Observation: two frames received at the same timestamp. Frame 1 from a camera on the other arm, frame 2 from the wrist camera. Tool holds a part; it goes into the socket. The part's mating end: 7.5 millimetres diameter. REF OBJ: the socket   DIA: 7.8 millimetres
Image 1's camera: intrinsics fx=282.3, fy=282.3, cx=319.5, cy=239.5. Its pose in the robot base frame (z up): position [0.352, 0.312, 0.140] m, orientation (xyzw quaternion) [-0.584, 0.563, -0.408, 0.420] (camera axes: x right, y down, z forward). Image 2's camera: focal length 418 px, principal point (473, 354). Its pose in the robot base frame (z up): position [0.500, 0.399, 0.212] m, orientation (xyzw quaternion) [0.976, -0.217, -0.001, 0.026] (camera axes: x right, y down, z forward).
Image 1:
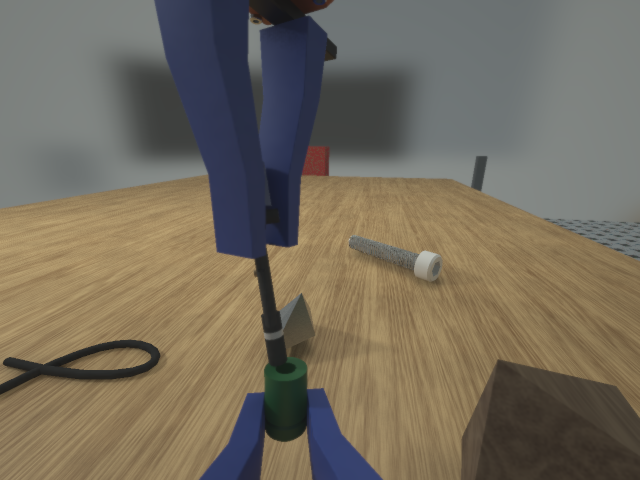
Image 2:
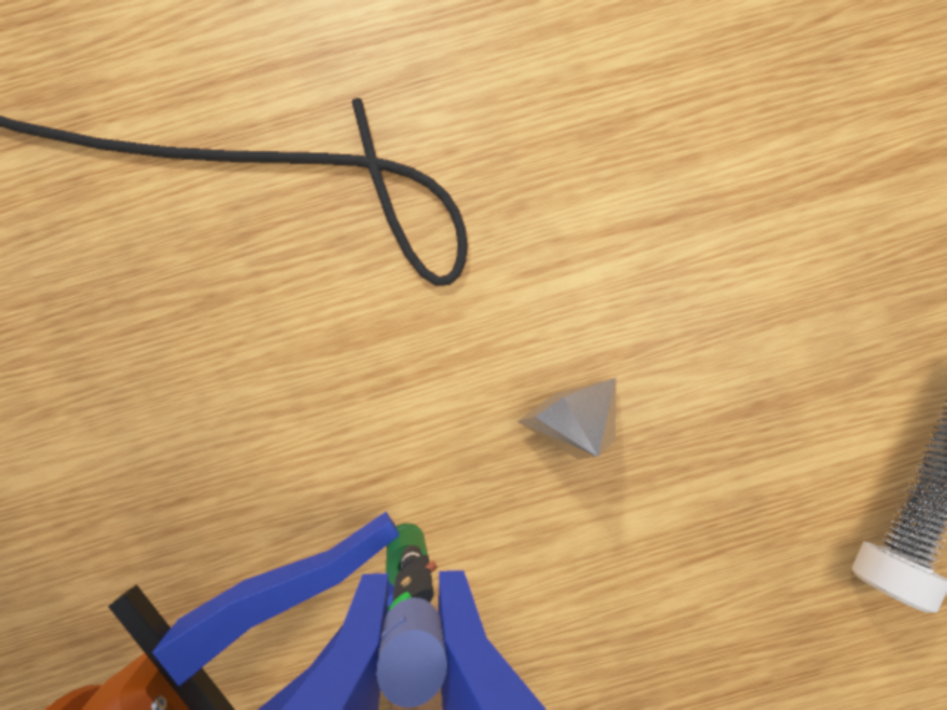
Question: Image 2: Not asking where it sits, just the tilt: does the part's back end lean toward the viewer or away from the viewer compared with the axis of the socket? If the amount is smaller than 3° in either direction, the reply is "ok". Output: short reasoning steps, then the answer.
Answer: Tip at (412, 555)
50 mm back along its center line: (412, 608)
If it were straight, that would be at (421, 637)
The difference has a component of 28.6 px toward the viewer
At about 3.82 px/mm, that's 28.6 / 3.82 = 7.5 mm
Its back end leans asin(7.5 / 50) = 9° that way, so its tip points away from the viewer
Final answer: Toward
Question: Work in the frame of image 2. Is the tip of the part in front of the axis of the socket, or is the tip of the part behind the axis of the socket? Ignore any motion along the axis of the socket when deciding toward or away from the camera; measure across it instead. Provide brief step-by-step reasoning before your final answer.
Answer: Image 2: tip at (412, 555), socket at (408, 567)
Image 1: tip at (278, 361), socket at (285, 368)
Let g be the gap along the axis, d the offset away from image 2's camera, and s the offset to the right in image 2
s ≈ 2.0 mm
In image 2 it looks -3.9 mm out along the axis: 0.42 g + 0.91 d - 0.01 s = -3.9
In image 1 it looks 2.6 mm out along the axis: 0.86 g - 0.24 d + 0.45 s = 2.6
Solving: g = 0.7 mm, d = -4.6 mm
Final answer: In front
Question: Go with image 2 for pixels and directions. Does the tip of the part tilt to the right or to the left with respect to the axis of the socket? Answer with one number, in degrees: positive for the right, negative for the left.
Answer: 2
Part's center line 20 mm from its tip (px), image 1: (270, 313)
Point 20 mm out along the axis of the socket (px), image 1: (285, 318)
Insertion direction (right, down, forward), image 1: [-0.01, 0.99, 0.11]
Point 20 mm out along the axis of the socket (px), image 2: (410, 594)
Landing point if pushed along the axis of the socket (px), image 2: (412, 554)
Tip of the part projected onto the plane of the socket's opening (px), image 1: (278, 363)
